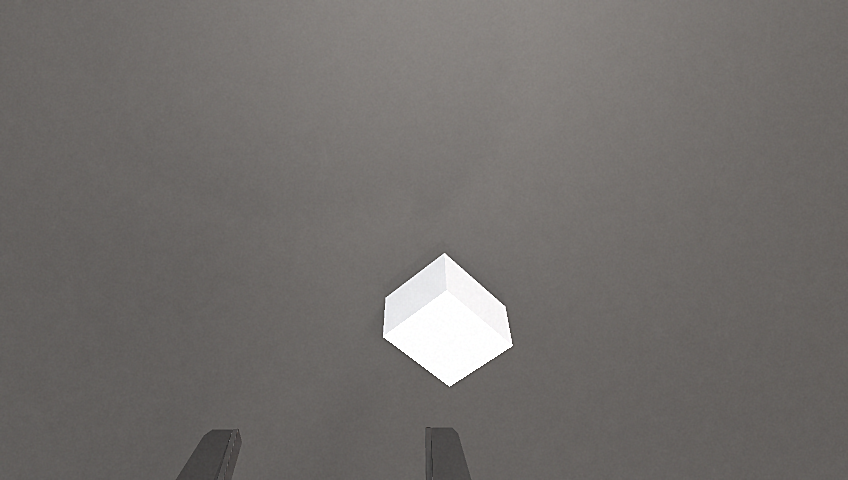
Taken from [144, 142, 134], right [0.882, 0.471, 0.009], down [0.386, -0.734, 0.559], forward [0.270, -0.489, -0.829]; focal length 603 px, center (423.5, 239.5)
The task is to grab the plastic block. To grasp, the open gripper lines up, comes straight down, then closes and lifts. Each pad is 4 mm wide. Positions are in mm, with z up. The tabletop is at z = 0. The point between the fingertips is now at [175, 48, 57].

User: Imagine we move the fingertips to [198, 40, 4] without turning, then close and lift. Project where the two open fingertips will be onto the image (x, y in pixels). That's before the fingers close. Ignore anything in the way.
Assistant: [355, 321] and [481, 320]

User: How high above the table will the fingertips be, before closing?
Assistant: 4 mm

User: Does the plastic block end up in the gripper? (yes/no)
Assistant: no

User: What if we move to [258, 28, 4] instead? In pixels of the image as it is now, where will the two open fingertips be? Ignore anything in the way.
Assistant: [510, 410] and [621, 409]

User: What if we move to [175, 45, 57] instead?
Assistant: [236, 442] and [418, 441]

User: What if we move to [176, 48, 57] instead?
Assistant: [243, 435] and [427, 434]
